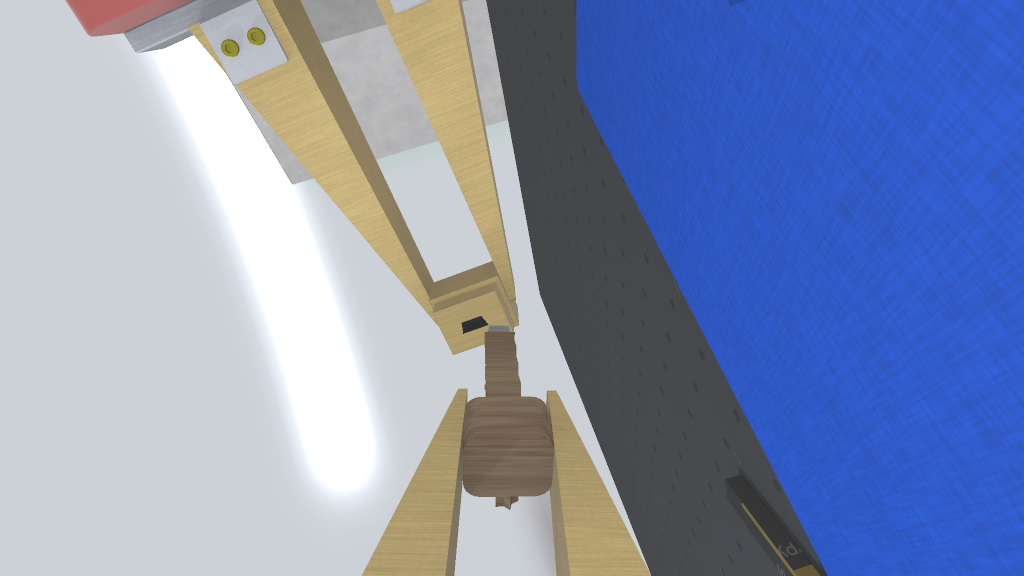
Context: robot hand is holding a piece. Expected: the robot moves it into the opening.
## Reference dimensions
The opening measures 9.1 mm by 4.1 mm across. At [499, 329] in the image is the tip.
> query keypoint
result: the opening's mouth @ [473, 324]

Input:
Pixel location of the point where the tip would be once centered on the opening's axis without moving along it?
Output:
[472, 335]

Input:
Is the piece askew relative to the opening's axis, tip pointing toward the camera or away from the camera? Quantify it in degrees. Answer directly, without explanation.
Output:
0.9° away

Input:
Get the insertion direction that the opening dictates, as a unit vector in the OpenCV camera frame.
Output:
[-0.02, -0.40, 0.92]

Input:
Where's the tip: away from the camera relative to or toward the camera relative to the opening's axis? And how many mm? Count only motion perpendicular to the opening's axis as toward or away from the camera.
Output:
2.3 mm toward

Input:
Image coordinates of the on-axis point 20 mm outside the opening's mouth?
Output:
[471, 356]

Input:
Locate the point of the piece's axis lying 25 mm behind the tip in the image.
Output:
[501, 372]

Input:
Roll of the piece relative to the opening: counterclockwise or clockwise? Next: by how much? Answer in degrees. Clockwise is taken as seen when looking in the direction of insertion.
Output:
22.5° clockwise

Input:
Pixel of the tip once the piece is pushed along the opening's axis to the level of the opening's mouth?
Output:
[498, 318]

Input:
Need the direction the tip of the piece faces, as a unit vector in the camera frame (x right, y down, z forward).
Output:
[-0.04, -0.39, 0.92]

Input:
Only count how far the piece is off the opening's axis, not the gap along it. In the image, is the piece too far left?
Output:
No

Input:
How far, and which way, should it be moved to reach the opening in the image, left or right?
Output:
8.2 mm left

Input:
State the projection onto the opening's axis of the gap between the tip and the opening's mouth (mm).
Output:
7.5

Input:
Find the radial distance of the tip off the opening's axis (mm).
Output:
8.5
